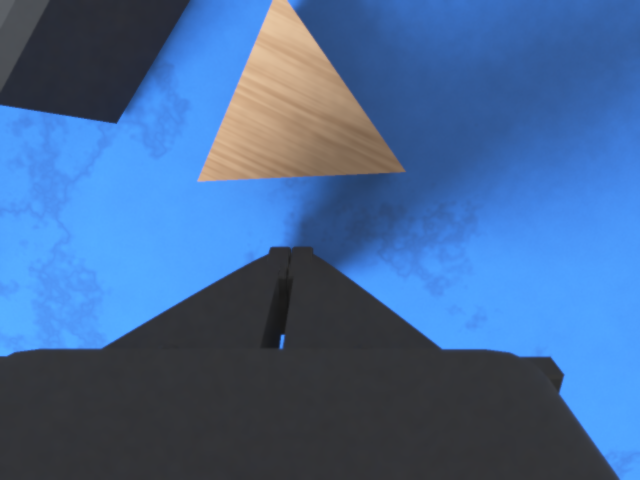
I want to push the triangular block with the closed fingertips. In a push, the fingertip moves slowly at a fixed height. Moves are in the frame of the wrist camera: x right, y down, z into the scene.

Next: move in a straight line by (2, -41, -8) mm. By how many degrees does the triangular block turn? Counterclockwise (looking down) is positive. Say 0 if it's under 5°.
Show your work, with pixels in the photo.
The push goes from (292, 273) to (296, 139).
In the photo, it goes mostly up.
The center of mass is at (296, 120).
The push's line passes through the center of mass.
Pushing up, through the center of mass, slides it with almost no turn.
Answer: 0

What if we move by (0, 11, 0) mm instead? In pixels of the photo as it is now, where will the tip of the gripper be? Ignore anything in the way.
(292, 305)
